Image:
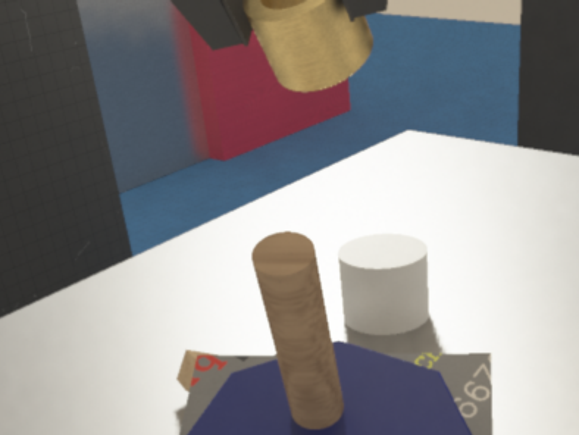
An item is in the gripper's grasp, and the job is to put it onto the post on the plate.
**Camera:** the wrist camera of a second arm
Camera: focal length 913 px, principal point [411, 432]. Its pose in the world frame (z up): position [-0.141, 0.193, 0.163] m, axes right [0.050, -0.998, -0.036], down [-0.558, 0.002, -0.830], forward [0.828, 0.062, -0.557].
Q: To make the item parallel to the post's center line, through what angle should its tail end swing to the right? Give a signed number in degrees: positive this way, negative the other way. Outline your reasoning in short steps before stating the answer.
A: Leading end at [324, 57]
10 mm back along its center line: [306, 15]
If it were straight, that would be at [318, 12]
The difference has a component of 11.8 px to the left
At about 4.87 px/mm, that's 11.8 / 4.87 = 2.4 mm
Its tail end leans asin(2.4 / 10) = 14° that way, so its leading end points to the right
Answer: 14
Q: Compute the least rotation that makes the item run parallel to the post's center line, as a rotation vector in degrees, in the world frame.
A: [13, 3, 5]
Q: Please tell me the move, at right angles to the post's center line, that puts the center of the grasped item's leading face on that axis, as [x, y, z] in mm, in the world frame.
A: [-26.6, 10.5, -9.7]
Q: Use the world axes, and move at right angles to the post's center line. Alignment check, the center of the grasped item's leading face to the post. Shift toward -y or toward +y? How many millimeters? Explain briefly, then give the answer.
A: Move to the right ≈ -16.3 mm, along [0.20, -0.98, 0.07]
Move away from the viewer ≈ -25.4 mm, along [0.92, 0.21, 0.34]
y: -16.3 × -0.98 + -25.4 × 0.21 = 10.6 mm
Answer: +y, 10.6 mm
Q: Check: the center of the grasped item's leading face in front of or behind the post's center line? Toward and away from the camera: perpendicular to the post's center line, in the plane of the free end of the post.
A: Behind
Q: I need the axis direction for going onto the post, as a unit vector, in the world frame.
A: [0.34, 0.00, -0.94]
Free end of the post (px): [283, 252]
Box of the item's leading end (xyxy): [276, 23, 373, 92]
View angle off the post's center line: 48°
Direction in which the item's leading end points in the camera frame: [0.29, 0.52, 0.80]
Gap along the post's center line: 29.6 mm
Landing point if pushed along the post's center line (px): [340, 170]
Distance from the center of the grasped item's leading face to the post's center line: 30.2 mm
